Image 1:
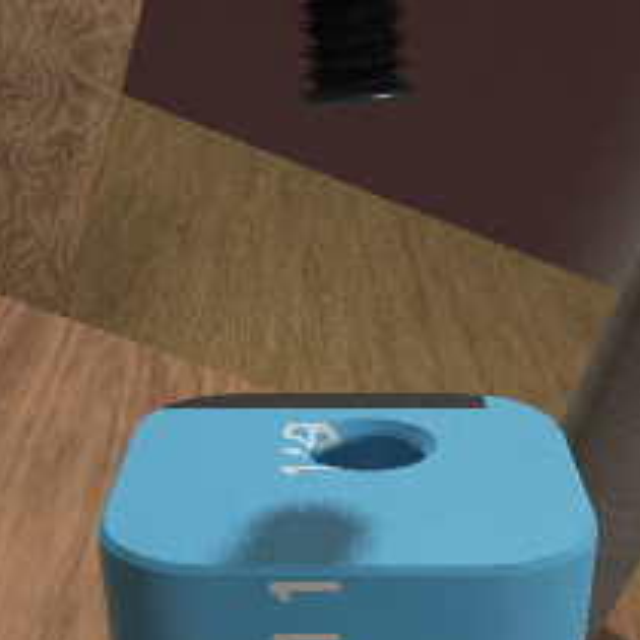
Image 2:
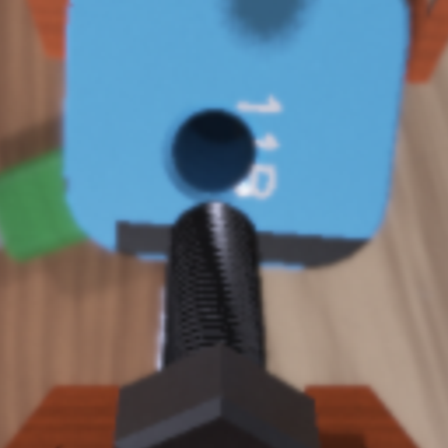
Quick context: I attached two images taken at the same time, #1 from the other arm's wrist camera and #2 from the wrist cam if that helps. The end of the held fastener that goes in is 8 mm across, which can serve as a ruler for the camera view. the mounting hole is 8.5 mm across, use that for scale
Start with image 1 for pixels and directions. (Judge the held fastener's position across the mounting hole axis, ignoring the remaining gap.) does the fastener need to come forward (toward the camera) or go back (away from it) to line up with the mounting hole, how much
forward, 3 mm
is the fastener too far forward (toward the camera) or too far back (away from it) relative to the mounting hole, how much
too far back, 3 mm
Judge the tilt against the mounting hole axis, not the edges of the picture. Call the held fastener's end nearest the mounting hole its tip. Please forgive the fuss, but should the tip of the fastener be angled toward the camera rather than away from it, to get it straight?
No
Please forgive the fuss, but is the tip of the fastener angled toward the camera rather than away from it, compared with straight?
Yes
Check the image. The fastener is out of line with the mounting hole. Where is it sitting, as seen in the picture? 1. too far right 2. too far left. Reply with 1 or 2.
2
